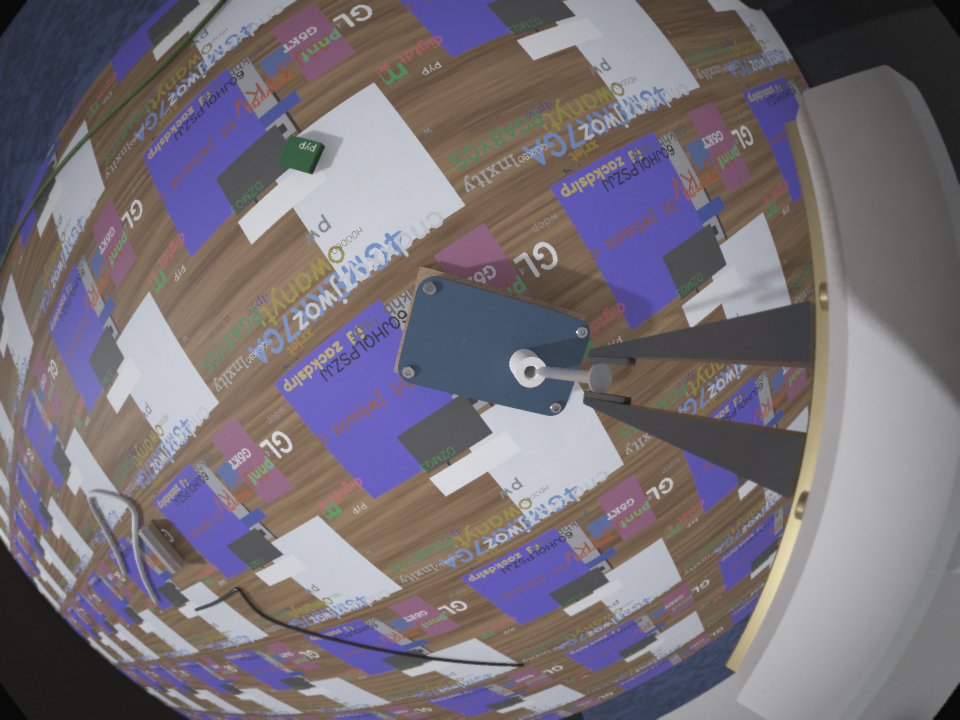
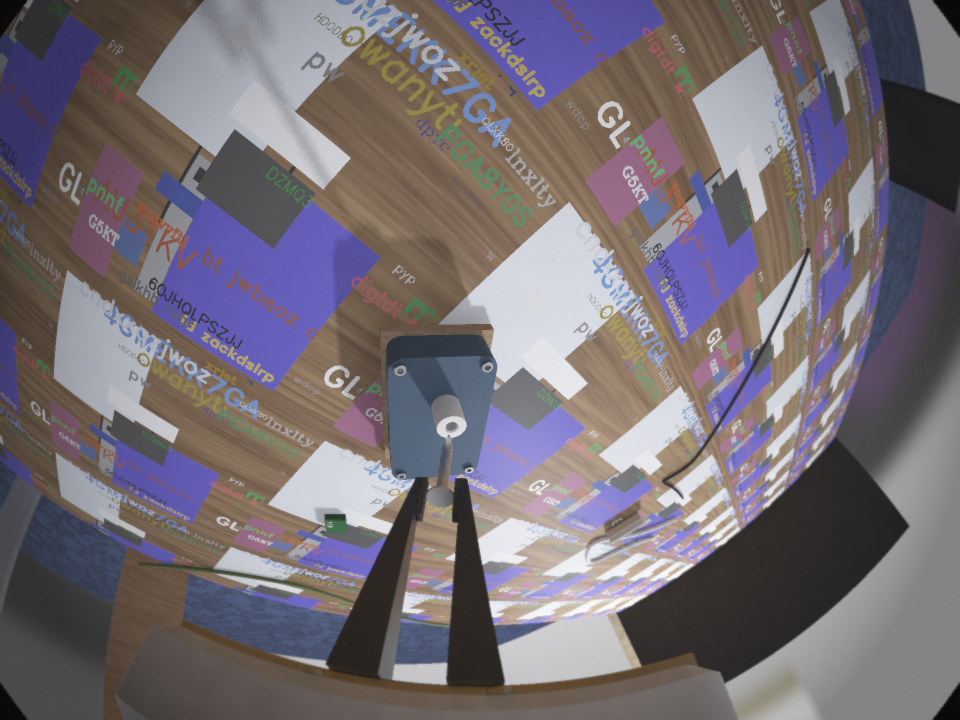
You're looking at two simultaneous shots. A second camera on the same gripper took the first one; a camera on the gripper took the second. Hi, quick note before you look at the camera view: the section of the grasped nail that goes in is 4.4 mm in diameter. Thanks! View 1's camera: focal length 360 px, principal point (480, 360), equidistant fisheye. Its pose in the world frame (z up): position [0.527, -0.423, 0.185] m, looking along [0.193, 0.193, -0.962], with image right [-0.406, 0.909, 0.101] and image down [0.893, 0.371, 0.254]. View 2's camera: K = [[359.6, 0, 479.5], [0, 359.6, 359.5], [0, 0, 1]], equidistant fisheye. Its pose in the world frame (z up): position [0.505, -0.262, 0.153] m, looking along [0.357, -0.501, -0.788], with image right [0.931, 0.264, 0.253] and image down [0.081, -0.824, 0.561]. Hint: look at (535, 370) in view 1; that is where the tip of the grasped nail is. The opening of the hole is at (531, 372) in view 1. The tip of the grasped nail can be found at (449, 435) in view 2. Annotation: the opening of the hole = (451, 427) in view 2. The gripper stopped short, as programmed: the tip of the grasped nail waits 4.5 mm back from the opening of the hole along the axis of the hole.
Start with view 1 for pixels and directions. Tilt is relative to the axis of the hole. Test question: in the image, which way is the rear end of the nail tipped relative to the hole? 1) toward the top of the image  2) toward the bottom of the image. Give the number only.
1
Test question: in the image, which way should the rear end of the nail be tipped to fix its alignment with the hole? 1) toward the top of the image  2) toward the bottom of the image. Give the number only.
2
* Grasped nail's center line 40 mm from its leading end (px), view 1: (598, 377)
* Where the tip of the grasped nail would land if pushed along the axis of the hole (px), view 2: (447, 427)
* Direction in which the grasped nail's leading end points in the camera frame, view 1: [-0.38, -0.03, 0.92]
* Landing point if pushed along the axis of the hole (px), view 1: (532, 367)
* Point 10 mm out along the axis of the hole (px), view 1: (537, 379)
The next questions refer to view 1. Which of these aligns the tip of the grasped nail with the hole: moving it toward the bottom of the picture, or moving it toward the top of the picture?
Down
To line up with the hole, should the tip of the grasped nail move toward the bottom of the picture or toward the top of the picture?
Down
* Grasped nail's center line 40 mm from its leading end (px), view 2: (440, 495)
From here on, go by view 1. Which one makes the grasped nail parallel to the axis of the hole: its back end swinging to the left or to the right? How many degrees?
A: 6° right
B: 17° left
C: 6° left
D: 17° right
B
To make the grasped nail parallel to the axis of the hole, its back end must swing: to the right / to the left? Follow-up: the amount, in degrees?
Left, 17°
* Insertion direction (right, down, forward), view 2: [-0.25, -0.56, 0.79]
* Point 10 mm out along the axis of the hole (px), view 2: (456, 443)
